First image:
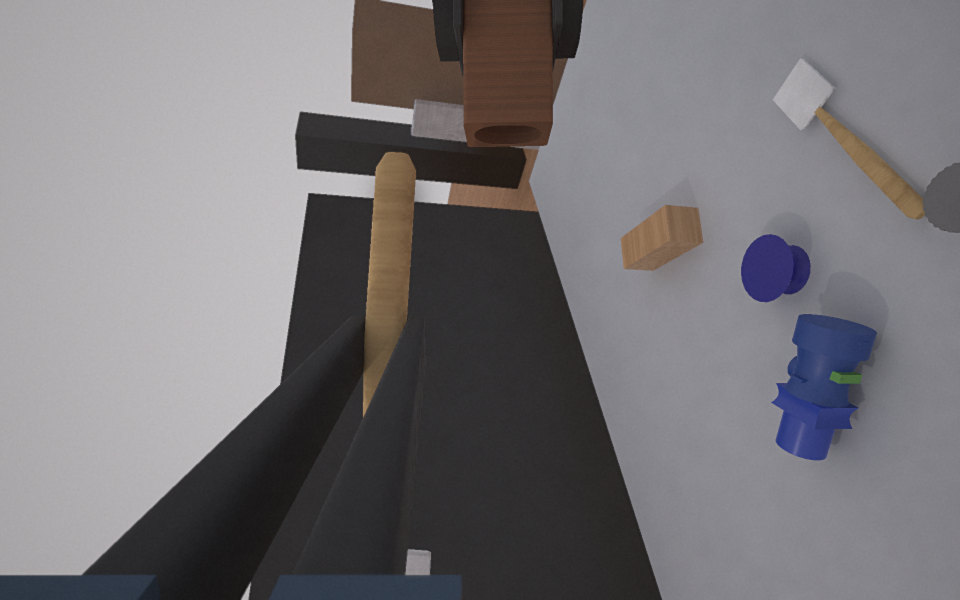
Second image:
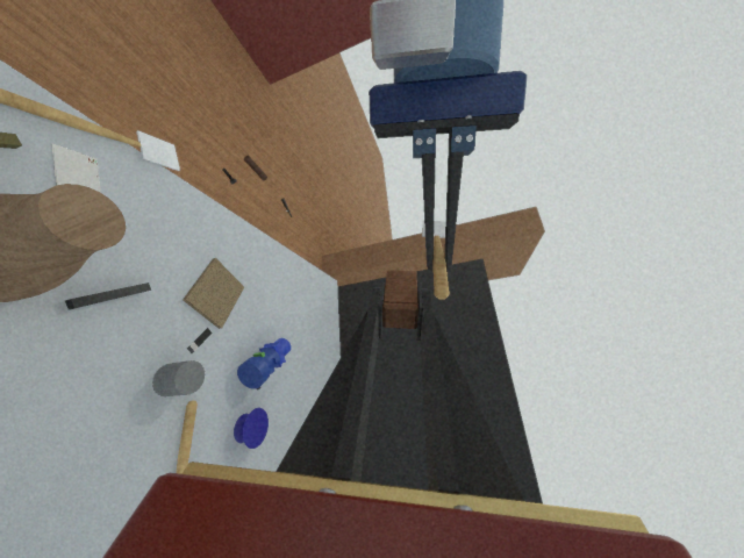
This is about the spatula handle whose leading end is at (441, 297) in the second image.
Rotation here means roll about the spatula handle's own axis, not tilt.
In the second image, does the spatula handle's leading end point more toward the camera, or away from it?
Toward
